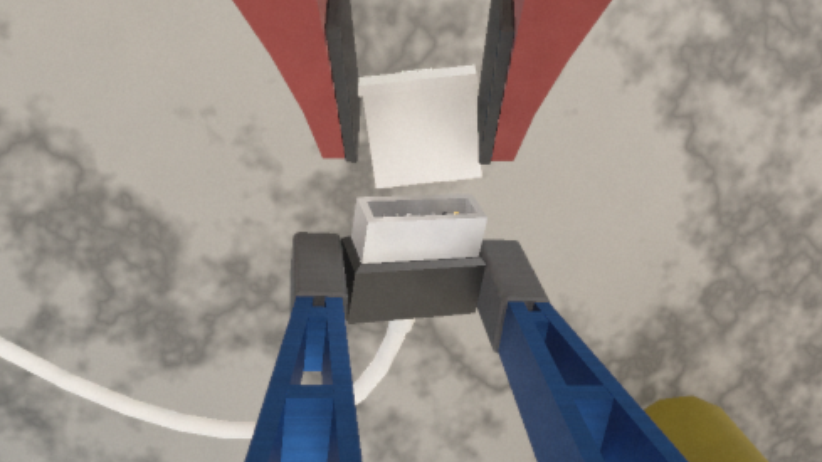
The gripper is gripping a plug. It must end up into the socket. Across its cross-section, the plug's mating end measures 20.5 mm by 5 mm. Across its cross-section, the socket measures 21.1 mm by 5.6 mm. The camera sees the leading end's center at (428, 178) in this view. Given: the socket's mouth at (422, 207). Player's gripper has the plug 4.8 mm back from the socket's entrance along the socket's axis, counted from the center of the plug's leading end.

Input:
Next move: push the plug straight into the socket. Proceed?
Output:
Not yet. Tilt the plug's rear end 16 degrees right and 4 degrees to the near side, pivoting on its leading end. Roll it 17 degrees counterclockwise, as seen from its rear end. Shift the plug 3.2 mm to the near side. Then guide it straight in.
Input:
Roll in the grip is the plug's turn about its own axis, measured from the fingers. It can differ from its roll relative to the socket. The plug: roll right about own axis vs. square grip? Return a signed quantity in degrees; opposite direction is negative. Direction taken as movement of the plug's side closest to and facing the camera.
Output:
1
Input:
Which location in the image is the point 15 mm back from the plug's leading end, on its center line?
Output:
(420, 106)
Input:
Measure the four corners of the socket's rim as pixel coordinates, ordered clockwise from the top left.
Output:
(366, 201), (467, 197), (477, 213), (374, 217)
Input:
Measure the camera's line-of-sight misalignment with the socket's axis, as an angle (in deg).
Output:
58
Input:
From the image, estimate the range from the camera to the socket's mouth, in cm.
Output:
16.0 cm
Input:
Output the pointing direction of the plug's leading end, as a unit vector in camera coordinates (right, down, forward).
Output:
[0.11, 0.92, 0.38]
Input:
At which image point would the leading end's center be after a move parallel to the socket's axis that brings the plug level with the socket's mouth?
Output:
(424, 199)
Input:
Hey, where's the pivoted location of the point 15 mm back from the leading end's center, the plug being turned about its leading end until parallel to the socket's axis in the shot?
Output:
(441, 109)
